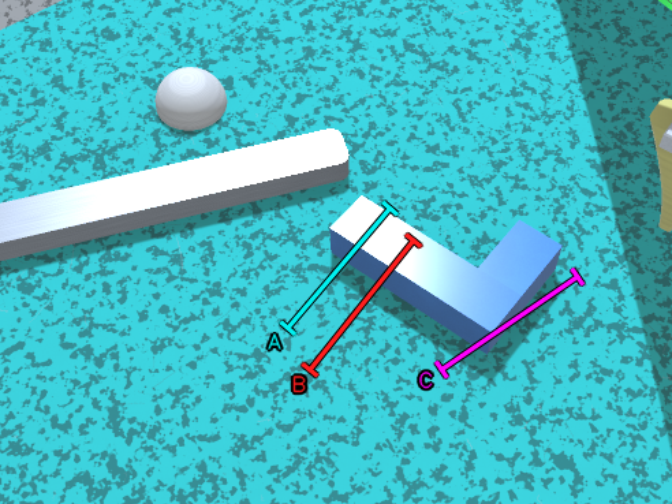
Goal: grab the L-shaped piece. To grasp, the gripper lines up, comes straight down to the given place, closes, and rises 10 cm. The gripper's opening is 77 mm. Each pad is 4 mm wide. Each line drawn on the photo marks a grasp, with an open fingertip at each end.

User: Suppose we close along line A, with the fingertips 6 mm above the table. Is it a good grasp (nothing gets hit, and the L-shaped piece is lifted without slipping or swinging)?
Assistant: Yes
